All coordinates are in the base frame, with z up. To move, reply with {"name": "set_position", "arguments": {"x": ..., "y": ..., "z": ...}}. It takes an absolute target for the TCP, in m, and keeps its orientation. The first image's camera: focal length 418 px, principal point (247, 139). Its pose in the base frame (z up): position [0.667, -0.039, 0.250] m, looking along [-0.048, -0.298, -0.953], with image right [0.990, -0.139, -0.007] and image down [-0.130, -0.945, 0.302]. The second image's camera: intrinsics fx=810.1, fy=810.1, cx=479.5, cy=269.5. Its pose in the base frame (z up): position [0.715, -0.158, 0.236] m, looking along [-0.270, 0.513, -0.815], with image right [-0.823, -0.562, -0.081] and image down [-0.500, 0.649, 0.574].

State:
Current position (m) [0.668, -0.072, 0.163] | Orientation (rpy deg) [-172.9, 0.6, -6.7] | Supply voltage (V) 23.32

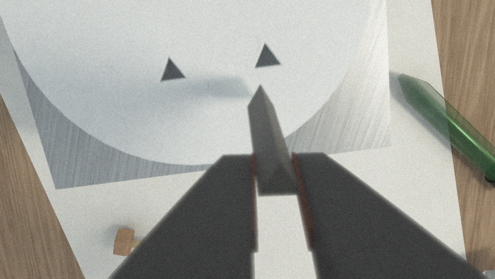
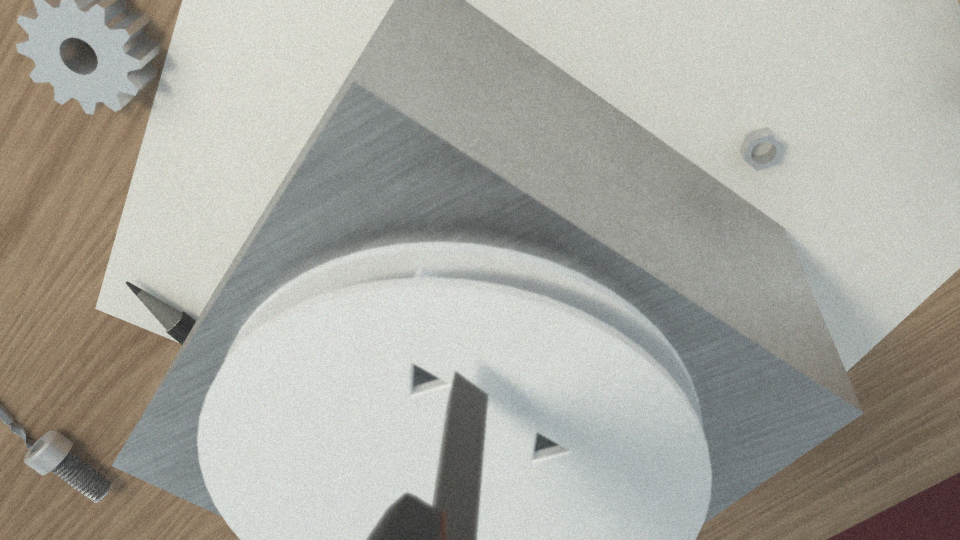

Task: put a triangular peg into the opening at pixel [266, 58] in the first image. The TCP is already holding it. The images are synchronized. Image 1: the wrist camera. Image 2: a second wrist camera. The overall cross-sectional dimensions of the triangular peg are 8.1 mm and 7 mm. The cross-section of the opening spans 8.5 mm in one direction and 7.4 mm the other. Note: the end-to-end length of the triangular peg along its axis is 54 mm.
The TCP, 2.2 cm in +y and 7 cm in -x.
{"name": "set_position", "arguments": {"x": 0.598, "y": -0.050, "z": 0.163}}
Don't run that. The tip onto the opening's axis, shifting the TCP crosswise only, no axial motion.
{"name": "set_position", "arguments": {"x": 0.672, "y": -0.062, "z": 0.163}}
